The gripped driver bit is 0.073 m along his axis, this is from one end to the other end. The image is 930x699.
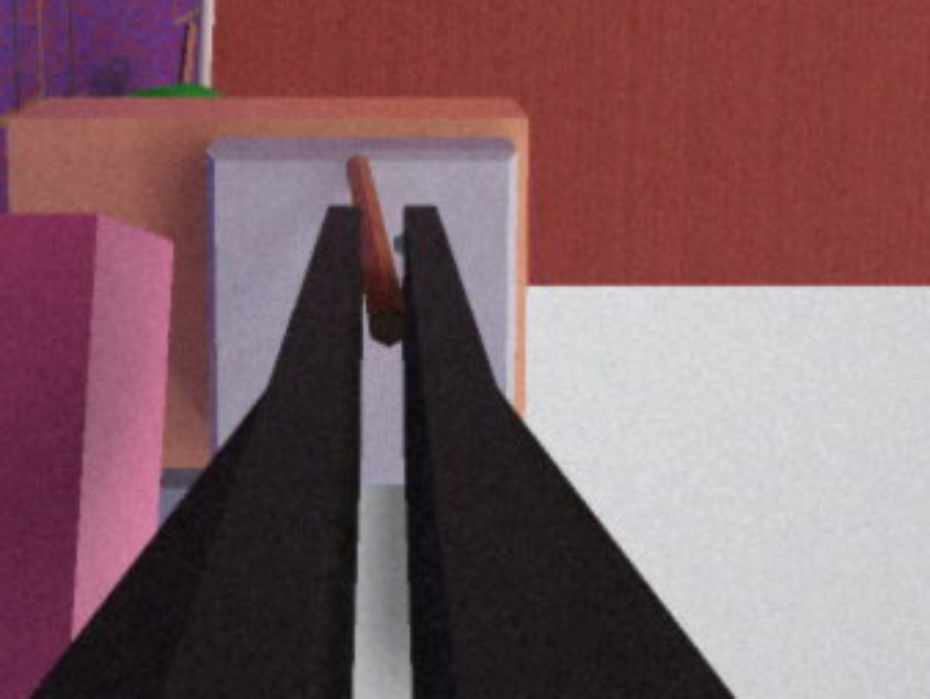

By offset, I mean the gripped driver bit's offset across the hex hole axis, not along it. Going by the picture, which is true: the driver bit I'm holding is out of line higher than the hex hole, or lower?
higher
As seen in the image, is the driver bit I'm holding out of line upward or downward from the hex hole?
upward
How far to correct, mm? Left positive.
-6.7 mm
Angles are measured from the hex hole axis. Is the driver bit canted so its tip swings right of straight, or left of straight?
Left
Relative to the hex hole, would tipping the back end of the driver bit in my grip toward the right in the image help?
No
